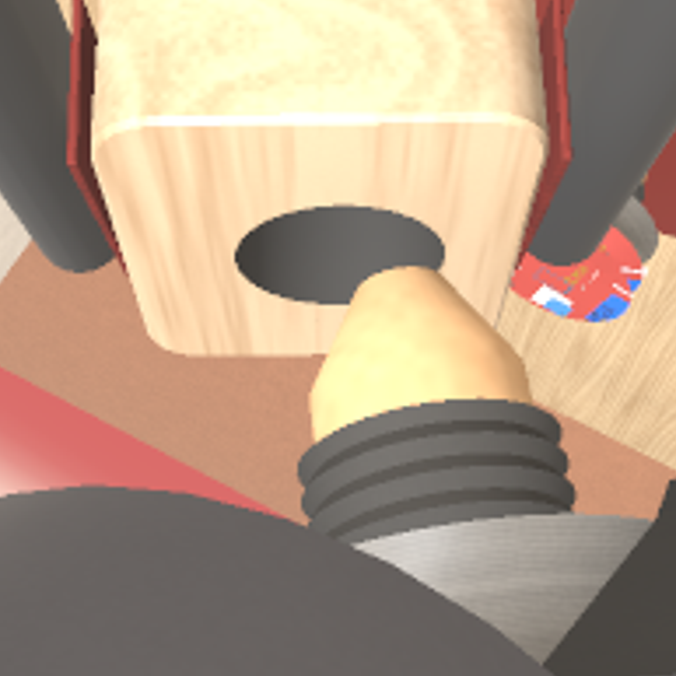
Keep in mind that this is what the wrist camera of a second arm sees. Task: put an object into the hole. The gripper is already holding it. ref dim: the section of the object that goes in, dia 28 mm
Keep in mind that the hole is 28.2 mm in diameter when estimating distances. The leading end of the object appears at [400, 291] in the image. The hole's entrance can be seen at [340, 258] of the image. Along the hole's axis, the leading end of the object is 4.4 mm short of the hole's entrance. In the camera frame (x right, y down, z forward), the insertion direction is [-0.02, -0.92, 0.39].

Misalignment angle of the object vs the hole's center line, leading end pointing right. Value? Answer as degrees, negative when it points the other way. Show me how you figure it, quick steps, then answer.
Leading end at [400, 291]
30 mm back along its center line: [437, 501]
If it were straight, that would be at [409, 508]
The difference has a component of 27.5 px right
At about 8.11 px/mm, that's 27.5 / 8.11 = 3.4 mm
Its tail end leans asin(3.4 / 30) = 7° that way, so its leading end points left
So: -7
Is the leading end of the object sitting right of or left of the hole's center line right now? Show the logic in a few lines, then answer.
Leading end at [400, 291], hole at [340, 258]
Gap along the axis ≈ 4.4 mm
Pushed straight in, it lands at [399, 261]
Its miss has a component of 58.9 px right
Scale that way ≈ 7.44 px/mm
Offset = 58.9 / 7.44 = 7.9 mm
So: Right
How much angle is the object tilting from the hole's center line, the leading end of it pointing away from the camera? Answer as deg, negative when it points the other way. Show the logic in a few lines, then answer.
Leading end at [400, 291]
30 mm back along its center line: [437, 501]
If it were straight, that would be at [409, 508]
The difference has a component of 3.8 px closer to the camera
At about 2.34 px/mm, that's 3.8 / 2.34 = 1.6 mm
Its tail end leans asin(1.6 / 30) = 3° that way, so its leading end points farther from the camera
So: 3
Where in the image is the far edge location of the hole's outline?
[343, 304]
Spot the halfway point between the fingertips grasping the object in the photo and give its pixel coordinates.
[464, 571]
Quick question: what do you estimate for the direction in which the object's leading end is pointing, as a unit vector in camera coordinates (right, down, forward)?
[-0.13, -0.89, 0.44]
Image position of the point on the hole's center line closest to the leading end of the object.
[340, 288]
